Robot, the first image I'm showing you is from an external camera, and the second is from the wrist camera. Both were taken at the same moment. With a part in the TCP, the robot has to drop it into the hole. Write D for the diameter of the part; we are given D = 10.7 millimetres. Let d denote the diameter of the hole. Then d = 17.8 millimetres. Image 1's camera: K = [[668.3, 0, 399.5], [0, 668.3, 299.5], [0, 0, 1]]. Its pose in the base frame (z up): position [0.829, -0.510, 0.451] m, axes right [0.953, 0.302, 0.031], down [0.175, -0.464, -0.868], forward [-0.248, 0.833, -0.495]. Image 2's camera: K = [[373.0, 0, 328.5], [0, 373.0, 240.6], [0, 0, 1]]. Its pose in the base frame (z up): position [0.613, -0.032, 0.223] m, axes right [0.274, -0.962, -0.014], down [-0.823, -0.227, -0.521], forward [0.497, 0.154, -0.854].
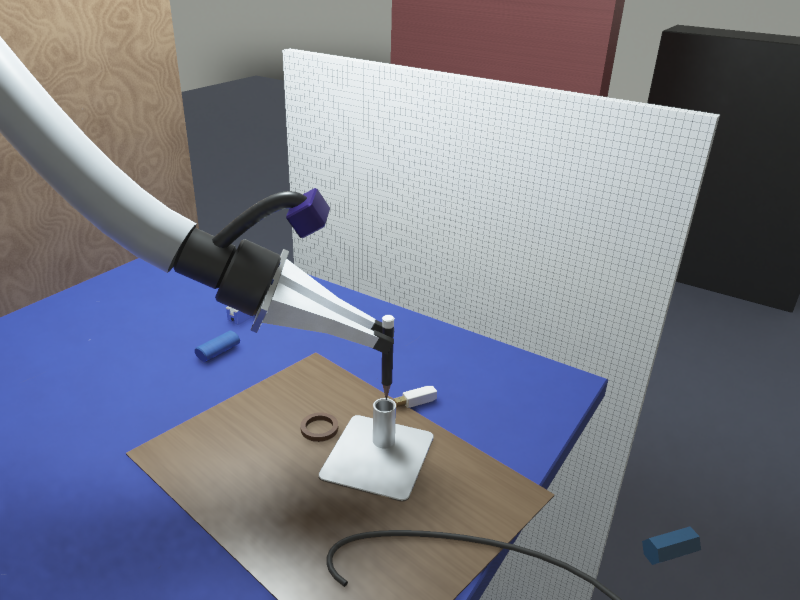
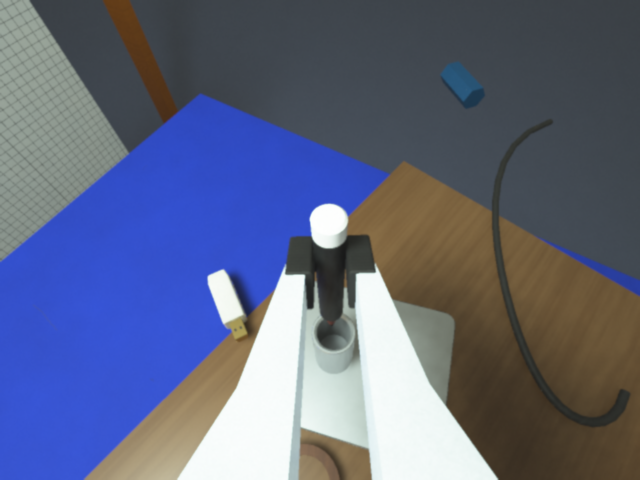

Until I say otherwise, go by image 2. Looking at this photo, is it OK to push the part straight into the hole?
Yes. It's lined up and straight, so slide it straight in.
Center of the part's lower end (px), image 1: (386, 399)
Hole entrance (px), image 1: (384, 405)
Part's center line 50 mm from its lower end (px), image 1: (387, 357)
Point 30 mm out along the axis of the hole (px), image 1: (385, 380)
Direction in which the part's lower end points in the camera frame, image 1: [-0.03, 0.87, 0.49]
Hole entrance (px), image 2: (333, 331)
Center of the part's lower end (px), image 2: (331, 325)
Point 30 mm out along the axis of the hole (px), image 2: (333, 310)
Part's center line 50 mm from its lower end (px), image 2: (330, 282)
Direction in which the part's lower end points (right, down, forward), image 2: [0.01, 0.52, 0.85]
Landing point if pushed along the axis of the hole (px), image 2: (331, 329)
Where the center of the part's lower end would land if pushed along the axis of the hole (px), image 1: (386, 404)

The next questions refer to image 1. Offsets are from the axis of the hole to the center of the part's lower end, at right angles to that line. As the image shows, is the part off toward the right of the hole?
Yes

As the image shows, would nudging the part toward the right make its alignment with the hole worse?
Yes
